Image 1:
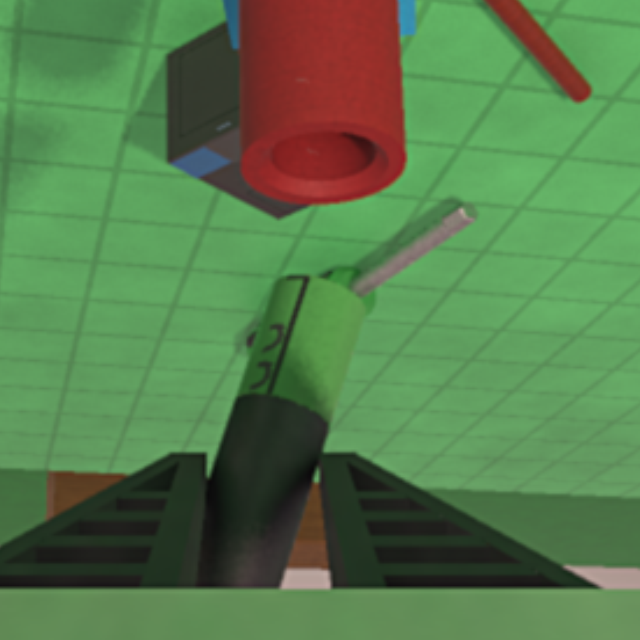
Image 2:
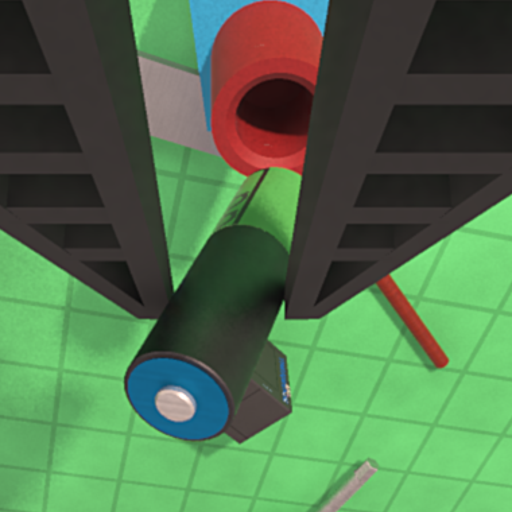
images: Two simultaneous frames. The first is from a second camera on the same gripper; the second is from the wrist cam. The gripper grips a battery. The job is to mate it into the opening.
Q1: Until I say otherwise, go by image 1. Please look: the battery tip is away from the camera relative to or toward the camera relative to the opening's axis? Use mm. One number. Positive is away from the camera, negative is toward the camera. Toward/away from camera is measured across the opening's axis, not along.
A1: +6
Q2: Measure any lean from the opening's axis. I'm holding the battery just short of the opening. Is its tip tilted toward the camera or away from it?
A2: Away from the camera.
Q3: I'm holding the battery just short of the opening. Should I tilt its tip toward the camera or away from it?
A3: Toward the camera.
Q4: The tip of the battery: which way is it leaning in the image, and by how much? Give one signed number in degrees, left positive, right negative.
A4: -17.8°
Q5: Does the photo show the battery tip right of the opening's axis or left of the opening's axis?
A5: left
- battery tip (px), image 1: (319, 297)
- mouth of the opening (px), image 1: (323, 165)
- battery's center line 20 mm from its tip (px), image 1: (280, 418)
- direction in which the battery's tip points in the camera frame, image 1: [0.29, -0.90, 0.31]
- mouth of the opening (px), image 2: (277, 123)
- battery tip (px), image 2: (278, 205)
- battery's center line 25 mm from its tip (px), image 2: (236, 286)
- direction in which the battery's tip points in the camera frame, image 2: [0.29, -0.59, 0.76]
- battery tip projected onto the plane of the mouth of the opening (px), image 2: (272, 153)
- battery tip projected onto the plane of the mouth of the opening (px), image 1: (316, 185)
